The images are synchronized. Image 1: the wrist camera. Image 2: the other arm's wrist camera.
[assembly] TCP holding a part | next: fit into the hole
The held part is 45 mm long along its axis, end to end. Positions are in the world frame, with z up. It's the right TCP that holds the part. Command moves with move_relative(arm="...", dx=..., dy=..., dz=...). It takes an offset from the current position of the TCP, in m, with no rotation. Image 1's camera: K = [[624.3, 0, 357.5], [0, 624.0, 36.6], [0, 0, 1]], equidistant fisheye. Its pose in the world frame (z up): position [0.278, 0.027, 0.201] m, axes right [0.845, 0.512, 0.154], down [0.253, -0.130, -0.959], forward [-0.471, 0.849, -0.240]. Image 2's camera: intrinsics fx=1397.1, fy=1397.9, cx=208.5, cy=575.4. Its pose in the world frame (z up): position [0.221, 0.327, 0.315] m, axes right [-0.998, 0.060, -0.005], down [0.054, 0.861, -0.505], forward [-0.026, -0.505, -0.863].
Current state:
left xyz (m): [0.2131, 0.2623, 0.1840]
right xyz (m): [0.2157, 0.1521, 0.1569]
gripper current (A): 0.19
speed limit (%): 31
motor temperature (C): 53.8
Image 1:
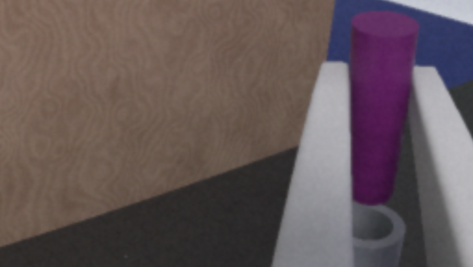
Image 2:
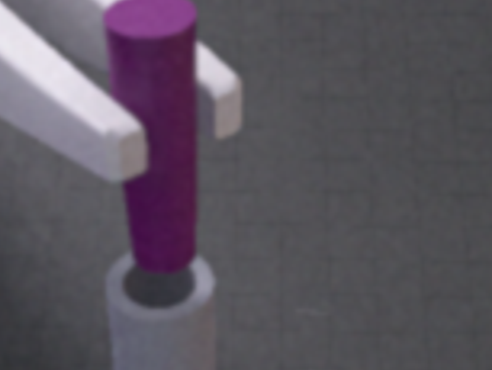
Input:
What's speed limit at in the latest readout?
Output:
31%
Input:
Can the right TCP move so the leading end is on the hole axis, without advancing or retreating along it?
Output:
move_relative(arm="right", dx=0.0012, dy=-0.0019, dz=-0.0002)
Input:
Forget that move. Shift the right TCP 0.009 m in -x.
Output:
move_relative(arm="right", dx=-0.0090, dy=0.0000, dz=0.0000)
